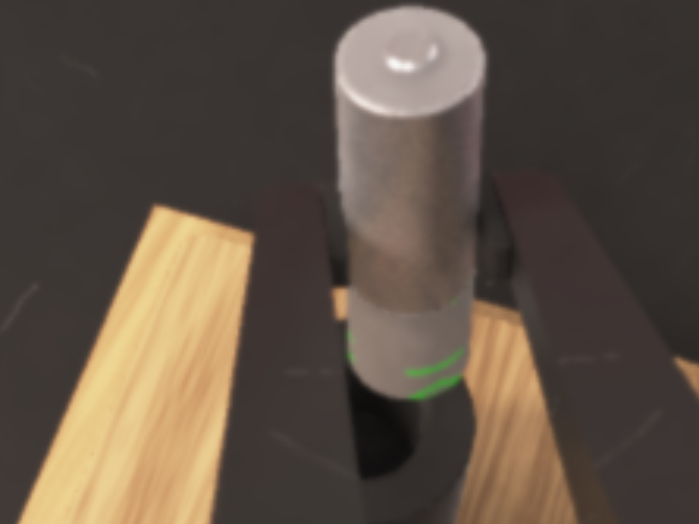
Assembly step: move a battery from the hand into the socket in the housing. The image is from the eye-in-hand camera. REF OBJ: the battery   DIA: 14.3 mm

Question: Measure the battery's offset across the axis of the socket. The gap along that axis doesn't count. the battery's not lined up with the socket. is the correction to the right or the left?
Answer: to the left
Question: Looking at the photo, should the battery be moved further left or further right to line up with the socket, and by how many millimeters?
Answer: Further left, 4.9 mm
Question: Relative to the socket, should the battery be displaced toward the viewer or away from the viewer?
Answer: Toward the viewer
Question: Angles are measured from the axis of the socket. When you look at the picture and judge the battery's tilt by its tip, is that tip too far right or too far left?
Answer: The tip is too far right.
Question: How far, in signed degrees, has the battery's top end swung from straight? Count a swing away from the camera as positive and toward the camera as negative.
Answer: +9°
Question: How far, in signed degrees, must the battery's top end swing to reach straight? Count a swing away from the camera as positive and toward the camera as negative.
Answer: -9°
